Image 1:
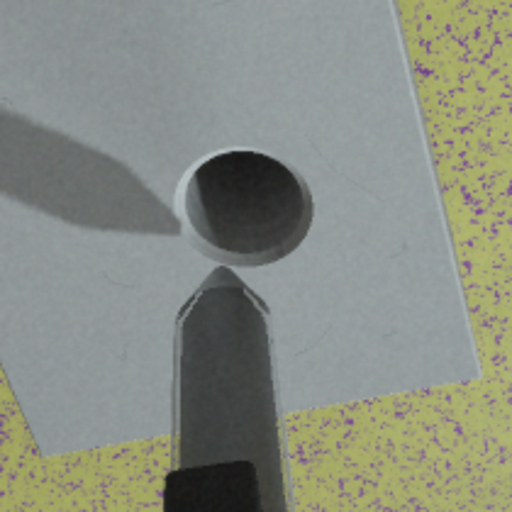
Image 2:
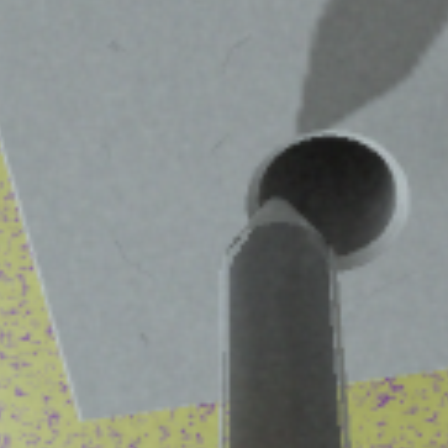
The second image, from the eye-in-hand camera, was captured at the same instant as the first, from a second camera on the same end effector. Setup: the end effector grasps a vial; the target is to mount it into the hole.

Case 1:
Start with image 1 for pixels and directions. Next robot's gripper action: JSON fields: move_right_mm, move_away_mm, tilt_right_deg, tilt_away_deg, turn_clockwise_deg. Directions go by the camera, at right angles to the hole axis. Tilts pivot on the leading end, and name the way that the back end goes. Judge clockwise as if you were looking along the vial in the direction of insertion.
{"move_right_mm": 1.6, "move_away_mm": -6.1, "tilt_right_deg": -6, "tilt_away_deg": 2, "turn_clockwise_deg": 0}
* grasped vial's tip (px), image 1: (221, 275)
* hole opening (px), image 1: (243, 208)
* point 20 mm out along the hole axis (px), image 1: (231, 306)
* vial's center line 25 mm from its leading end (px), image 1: (228, 418)
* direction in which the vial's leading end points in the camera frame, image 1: [-0.07, -0.36, 0.93]
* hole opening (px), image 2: (327, 203)
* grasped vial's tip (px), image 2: (276, 208)
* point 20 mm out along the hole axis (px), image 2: (336, 301)
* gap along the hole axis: 6.2 mm
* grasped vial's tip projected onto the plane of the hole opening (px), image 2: (275, 180)
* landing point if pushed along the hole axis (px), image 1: (225, 247)
